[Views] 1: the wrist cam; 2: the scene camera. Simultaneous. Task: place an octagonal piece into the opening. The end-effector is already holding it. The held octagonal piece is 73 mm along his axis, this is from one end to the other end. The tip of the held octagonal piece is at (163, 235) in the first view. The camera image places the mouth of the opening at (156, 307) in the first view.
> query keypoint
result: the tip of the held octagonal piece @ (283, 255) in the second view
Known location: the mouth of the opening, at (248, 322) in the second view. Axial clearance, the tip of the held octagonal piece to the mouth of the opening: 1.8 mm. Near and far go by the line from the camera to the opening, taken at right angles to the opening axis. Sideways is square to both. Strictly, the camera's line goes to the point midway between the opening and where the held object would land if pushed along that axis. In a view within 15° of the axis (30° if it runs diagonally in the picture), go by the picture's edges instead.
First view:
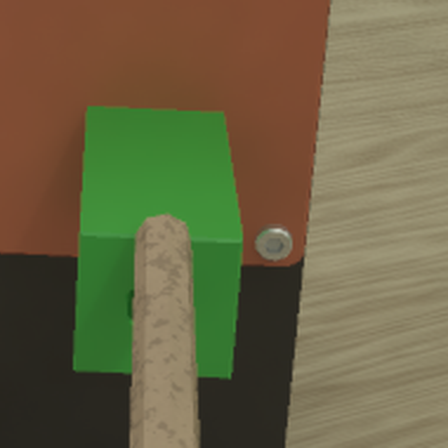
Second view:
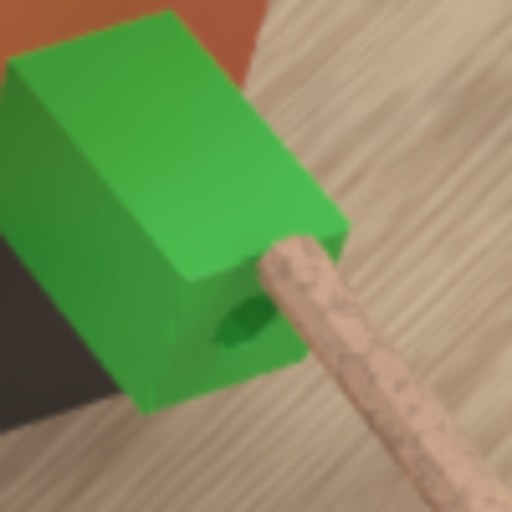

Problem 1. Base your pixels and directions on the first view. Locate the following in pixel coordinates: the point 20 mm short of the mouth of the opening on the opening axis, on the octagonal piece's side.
(160, 405)

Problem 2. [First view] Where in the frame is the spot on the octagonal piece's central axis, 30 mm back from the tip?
(164, 390)

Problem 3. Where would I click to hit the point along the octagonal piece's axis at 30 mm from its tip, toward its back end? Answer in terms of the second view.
(433, 454)

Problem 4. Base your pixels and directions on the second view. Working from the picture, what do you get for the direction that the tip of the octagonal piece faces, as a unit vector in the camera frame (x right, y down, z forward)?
[-0.42, -0.74, 0.53]

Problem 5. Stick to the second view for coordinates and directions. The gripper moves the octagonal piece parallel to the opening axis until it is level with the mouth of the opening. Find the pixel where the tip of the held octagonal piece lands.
(273, 244)

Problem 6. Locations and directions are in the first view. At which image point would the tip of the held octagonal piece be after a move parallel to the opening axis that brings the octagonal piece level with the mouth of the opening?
(162, 228)

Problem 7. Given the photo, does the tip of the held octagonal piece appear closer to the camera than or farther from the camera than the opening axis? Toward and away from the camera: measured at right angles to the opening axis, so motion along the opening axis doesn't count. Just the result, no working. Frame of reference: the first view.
closer

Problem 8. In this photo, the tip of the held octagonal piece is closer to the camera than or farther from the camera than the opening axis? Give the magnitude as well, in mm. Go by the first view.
closer, 12.3 mm

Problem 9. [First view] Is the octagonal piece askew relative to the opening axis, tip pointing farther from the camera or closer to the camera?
closer

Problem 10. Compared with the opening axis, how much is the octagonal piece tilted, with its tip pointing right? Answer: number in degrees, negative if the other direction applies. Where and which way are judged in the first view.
1
